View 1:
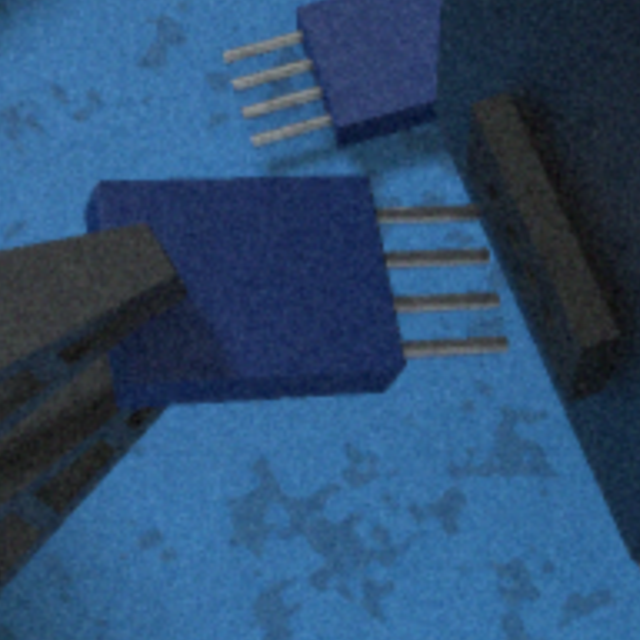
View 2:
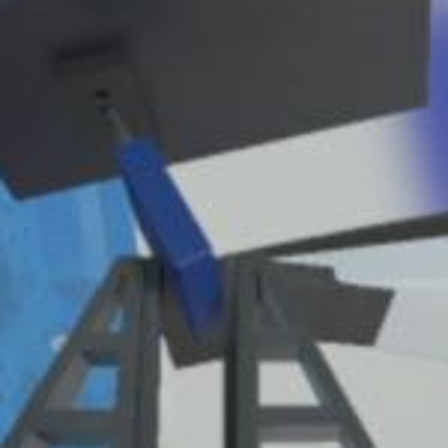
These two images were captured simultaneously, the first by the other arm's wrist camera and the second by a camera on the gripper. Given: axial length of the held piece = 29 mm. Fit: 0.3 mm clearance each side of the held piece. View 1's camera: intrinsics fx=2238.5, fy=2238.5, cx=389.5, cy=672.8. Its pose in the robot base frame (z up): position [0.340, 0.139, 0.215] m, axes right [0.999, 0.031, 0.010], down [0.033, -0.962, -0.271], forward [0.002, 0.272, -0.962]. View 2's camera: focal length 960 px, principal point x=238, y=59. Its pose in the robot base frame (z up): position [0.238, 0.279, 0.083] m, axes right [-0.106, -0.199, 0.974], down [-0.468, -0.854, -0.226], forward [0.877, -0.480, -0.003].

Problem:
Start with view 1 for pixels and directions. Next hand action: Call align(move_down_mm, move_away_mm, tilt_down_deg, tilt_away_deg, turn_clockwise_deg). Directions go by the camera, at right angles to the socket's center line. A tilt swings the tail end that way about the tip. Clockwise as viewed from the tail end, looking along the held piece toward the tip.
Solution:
align(-0.8, 0.8, 16, 12, -4)
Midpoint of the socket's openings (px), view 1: x=521, y=256
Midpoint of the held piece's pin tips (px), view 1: x=491, y=278
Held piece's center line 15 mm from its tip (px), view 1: x=297, y=287
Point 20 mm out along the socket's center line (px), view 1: x=267, y=347
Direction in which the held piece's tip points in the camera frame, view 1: [0.93, -0.10, 0.34]
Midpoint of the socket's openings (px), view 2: x=110, y=118
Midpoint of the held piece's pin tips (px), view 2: x=118, y=139
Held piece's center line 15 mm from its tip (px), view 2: x=159, y=214
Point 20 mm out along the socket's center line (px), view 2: x=126, y=251
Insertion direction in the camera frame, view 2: [-0.18, -0.77, 0.61]
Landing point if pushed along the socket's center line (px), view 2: x=115, y=121
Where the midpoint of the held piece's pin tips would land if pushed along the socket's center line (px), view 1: x=527, y=265
